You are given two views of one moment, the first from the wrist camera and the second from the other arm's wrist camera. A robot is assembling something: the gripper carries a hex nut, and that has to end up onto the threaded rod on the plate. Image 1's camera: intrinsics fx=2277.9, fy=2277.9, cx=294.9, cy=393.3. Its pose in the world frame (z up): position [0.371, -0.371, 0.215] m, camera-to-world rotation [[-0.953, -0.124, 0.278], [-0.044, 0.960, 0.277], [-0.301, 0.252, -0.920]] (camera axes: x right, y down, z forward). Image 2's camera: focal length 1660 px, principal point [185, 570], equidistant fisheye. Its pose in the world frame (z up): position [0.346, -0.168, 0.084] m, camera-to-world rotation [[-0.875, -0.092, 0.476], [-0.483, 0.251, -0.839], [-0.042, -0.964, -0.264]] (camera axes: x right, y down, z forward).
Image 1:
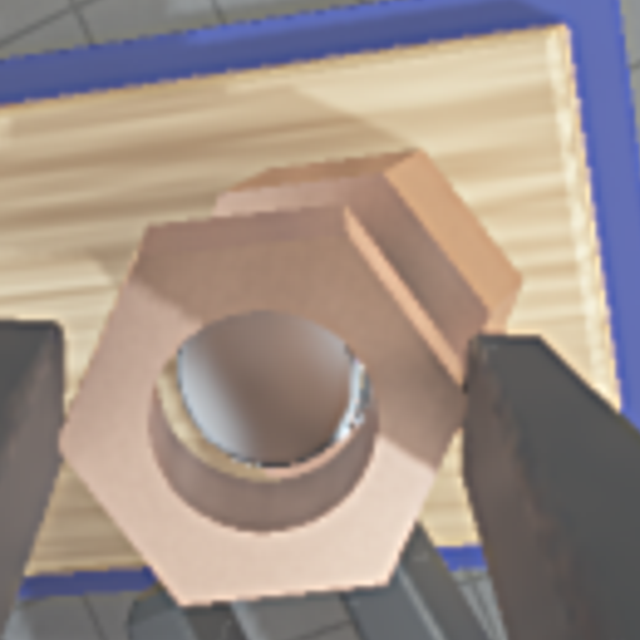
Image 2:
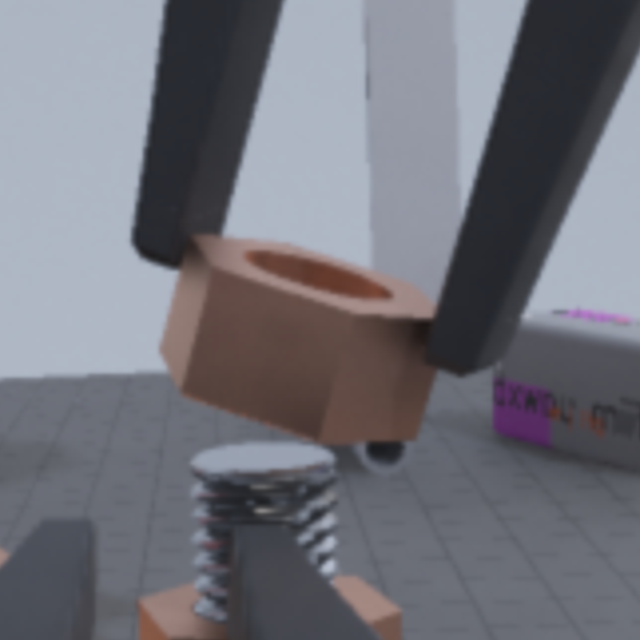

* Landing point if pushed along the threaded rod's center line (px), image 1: [289, 358]
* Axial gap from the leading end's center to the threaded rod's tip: 6.2 mm
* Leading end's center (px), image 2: [284, 396]
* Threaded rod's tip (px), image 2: [262, 456]
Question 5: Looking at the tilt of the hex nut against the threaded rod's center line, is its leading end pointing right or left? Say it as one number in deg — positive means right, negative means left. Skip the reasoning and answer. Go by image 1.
-18
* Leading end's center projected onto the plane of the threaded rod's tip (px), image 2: [286, 454]
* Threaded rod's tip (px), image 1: [265, 376]
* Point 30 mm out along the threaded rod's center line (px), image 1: [125, 485]
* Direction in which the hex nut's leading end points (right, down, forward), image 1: [-0.01, -0.24, 0.97]
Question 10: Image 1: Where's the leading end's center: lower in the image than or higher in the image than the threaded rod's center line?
Higher
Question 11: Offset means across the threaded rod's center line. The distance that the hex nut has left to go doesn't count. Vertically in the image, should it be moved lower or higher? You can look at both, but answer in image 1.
Lower
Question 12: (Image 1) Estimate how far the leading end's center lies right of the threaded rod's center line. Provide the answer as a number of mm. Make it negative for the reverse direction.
2.0
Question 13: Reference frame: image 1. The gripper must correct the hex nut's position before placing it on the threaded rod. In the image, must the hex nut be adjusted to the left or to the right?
To the left
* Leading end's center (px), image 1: [264, 377]
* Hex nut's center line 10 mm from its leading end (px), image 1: [263, 410]
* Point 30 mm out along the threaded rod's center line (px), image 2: [252, 172]
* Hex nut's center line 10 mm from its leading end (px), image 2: [309, 307]
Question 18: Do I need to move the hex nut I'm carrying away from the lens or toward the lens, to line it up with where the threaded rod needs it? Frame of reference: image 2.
I need to move it toward the lens.
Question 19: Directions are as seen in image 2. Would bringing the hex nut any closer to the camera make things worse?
No
